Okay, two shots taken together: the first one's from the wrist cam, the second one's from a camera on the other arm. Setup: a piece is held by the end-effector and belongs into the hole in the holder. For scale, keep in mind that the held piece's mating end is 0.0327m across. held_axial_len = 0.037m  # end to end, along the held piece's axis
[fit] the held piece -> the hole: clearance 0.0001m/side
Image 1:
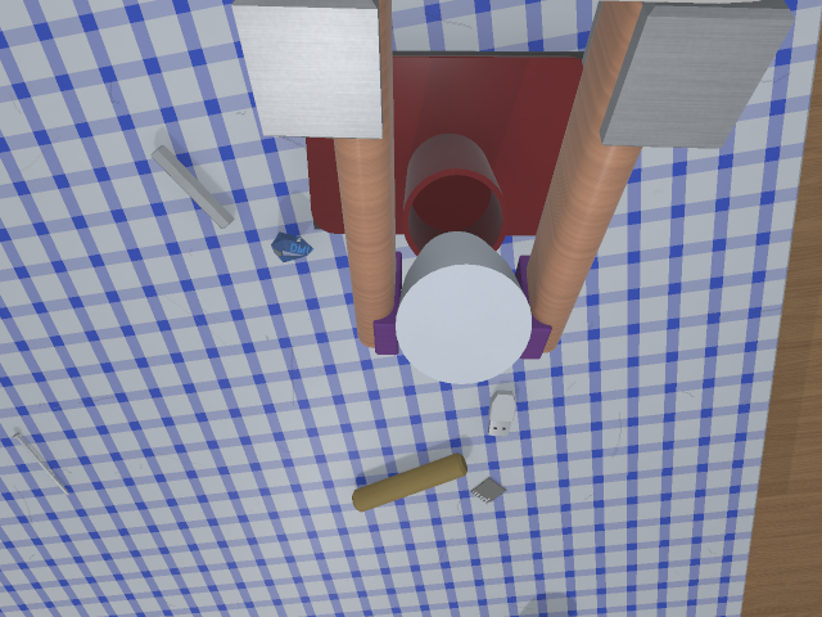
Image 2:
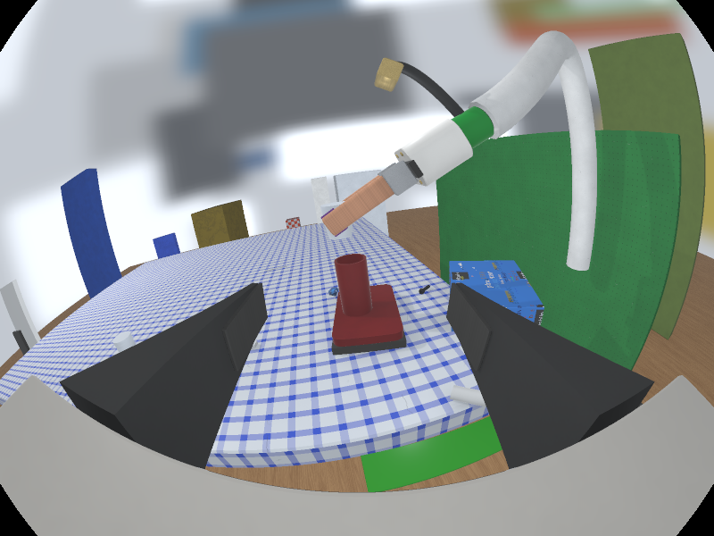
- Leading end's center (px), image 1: (456, 269)
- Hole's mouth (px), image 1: (455, 221)
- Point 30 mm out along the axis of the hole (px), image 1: (460, 253)
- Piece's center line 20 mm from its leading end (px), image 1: (459, 297)
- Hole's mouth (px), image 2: (350, 258)
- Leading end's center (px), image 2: (340, 236)
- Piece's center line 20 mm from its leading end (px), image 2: (338, 219)
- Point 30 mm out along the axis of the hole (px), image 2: (346, 233)
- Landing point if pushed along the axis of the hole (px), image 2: (344, 259)
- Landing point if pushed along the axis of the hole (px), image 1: (452, 239)

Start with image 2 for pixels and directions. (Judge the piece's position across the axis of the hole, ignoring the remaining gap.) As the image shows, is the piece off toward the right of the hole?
No

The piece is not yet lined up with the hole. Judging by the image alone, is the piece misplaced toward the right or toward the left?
Toward the left

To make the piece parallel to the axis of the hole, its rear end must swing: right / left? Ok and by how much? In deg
0 degrees

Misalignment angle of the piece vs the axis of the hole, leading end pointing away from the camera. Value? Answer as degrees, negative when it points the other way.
0

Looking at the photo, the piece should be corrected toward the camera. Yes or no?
Yes

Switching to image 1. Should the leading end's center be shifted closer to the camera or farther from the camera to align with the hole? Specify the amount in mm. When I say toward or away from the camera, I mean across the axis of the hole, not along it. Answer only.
6 mm closer

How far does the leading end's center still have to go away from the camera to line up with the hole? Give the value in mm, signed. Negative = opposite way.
-6

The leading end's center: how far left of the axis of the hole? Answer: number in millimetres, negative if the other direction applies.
2
